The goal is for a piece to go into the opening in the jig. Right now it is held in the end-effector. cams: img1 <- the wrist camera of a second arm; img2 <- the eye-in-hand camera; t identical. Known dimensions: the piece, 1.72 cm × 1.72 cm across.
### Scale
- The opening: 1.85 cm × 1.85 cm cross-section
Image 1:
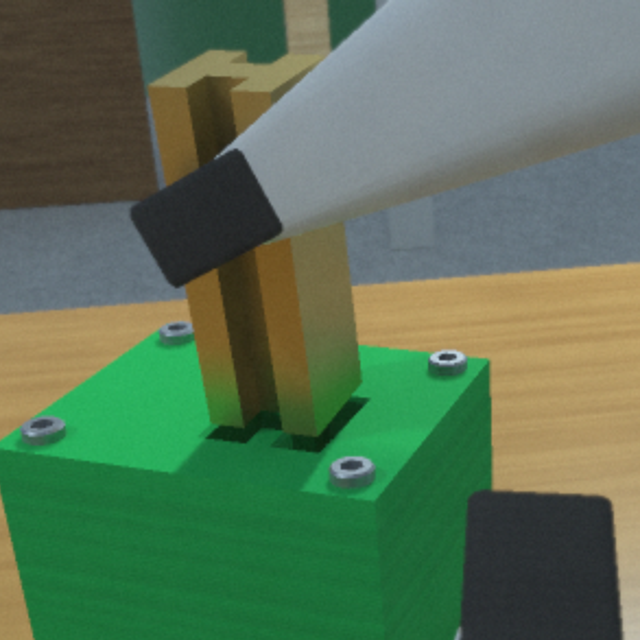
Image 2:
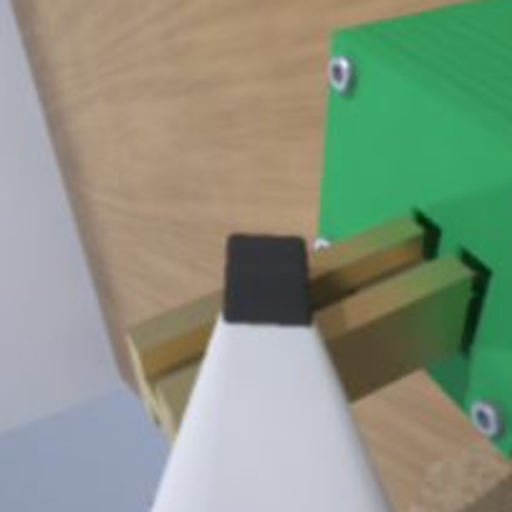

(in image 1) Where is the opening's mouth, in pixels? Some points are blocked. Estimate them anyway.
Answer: (286, 417)

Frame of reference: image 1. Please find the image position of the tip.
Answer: (288, 402)

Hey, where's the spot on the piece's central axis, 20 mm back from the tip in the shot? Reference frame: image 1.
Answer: (269, 280)

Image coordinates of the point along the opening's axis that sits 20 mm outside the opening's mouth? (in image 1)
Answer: (273, 291)

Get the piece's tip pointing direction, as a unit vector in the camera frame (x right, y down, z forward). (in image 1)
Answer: [0.03, 0.83, 0.56]

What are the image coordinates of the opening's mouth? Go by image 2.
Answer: (439, 282)

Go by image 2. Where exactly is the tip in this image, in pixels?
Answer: (431, 281)

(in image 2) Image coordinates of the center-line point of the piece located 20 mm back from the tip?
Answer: (329, 327)

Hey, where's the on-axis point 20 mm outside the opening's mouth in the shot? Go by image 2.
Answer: (340, 322)

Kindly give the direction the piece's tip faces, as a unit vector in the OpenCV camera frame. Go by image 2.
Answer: [0.88, -0.35, 0.32]

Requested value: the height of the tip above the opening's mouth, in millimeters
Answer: 2.0

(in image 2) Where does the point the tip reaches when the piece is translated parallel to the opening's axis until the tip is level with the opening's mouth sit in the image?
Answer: (441, 277)

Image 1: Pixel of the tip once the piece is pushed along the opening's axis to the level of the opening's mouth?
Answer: (289, 414)

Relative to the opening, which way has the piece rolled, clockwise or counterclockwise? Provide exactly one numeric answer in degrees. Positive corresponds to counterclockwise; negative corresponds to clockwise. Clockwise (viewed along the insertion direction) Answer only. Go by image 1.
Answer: 0

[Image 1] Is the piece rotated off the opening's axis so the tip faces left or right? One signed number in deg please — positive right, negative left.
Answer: +2

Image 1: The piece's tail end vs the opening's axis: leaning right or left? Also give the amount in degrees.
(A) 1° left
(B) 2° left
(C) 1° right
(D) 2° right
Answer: B

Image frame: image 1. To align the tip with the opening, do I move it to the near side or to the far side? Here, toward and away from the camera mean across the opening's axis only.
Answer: near side

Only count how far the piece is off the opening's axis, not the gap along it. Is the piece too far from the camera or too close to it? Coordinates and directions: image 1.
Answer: Too far from the camera, by 1.0 mm.

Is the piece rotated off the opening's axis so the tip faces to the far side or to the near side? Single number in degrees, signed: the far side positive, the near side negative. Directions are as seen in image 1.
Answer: +4

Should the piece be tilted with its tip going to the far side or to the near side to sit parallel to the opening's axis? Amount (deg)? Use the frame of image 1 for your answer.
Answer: 4° to the near side

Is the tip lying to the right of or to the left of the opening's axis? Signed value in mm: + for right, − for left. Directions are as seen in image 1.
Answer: +0.5

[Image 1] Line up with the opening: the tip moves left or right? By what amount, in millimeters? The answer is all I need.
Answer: 0.5 mm left

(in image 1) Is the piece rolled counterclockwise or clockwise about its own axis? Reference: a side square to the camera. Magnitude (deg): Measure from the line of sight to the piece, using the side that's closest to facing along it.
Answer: 29° clockwise
